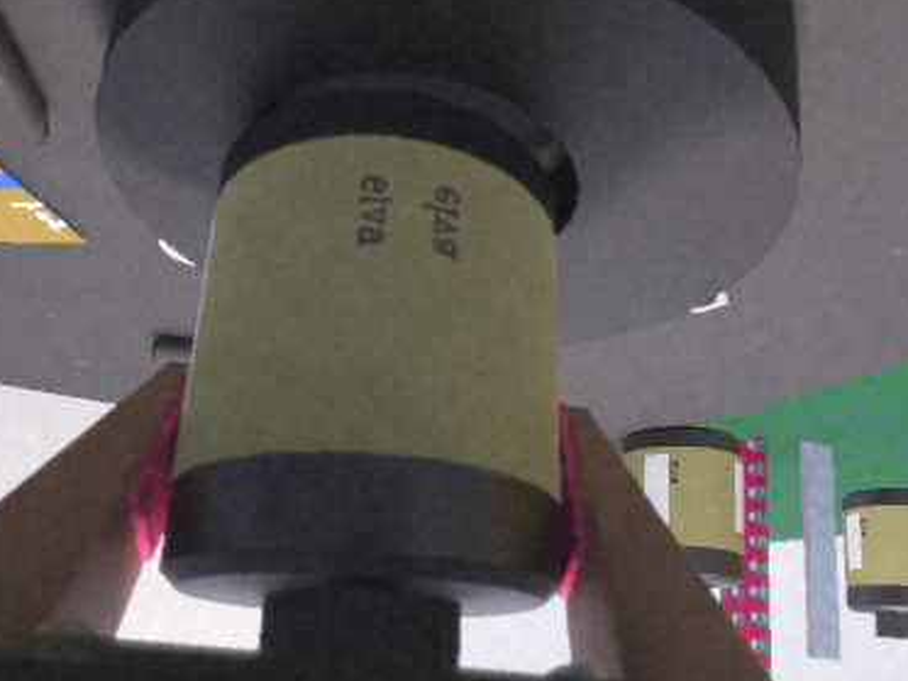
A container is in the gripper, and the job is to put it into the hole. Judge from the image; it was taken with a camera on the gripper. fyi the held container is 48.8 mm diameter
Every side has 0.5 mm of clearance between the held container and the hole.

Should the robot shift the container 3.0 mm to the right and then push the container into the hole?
Not yet. Swing the container's back end 2.4° to the left and 4.8° away from the viewer, pivoting on its leading end. Then make that move, and slide it straight in.

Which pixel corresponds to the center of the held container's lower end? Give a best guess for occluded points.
(391, 204)

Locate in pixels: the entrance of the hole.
(412, 193)

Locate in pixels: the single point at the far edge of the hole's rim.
(402, 269)

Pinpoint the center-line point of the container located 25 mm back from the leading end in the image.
(380, 355)

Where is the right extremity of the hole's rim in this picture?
(572, 217)

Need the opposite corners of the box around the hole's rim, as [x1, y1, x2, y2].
[243, 72, 579, 271]

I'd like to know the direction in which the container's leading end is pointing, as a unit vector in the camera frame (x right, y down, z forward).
[0.03, -0.95, 0.32]

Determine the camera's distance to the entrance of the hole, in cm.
11.7 cm

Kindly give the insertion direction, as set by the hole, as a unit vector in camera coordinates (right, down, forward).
[0.08, -0.97, 0.25]

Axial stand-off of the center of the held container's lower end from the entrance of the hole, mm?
2.3 mm

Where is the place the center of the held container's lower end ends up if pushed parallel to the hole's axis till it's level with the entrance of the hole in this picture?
(392, 191)

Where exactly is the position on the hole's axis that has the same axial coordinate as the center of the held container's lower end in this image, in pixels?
(411, 206)
